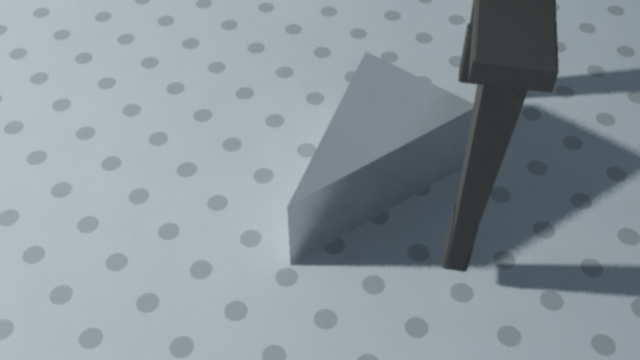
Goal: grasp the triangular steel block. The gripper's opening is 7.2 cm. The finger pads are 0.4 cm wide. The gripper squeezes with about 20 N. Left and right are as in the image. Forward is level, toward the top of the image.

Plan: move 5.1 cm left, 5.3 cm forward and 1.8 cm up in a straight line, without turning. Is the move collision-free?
No.
